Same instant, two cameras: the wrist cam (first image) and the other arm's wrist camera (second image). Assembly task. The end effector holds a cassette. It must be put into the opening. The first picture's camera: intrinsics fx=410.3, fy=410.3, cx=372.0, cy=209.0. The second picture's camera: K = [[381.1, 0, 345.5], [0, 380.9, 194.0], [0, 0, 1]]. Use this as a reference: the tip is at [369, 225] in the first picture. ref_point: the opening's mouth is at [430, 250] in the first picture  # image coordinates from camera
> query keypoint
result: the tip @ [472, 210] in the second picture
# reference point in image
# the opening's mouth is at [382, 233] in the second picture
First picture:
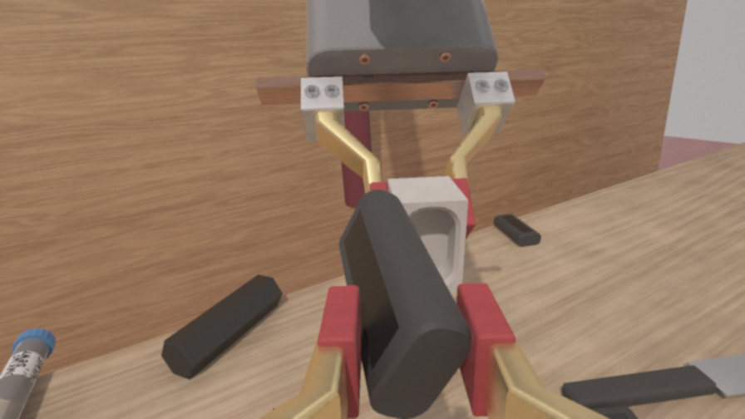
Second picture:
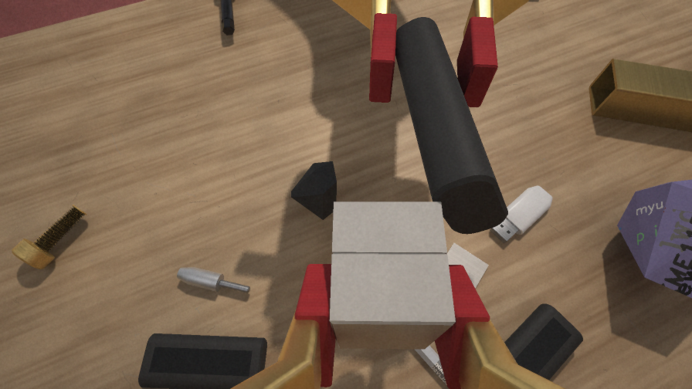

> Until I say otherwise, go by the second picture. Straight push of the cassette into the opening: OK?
No. Tilt the cassette's back end 7 degrees right and 4 degrees closer to the camera, pivoting on its tip. Turn it 27 degrees counterclockwise, as seen from its back end. Move the cassette 22 mm left and 7 mm farther from the camera. Then push it straight in.

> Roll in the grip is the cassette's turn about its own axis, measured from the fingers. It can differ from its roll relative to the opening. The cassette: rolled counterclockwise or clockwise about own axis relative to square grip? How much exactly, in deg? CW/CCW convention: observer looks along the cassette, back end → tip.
Clockwise, 28 degrees

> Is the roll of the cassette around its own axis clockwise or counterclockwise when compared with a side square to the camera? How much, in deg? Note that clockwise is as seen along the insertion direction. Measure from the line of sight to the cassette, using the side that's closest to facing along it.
Clockwise, 5 degrees
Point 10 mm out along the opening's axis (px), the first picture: [437, 265]
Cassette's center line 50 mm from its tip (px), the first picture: [409, 338]
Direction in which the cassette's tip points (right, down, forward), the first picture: [-0.18, -0.45, 0.87]
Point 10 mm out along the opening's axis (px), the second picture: [381, 199]
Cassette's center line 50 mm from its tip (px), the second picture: [428, 72]
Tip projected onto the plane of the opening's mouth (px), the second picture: [473, 215]
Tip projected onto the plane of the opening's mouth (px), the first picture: [369, 223]
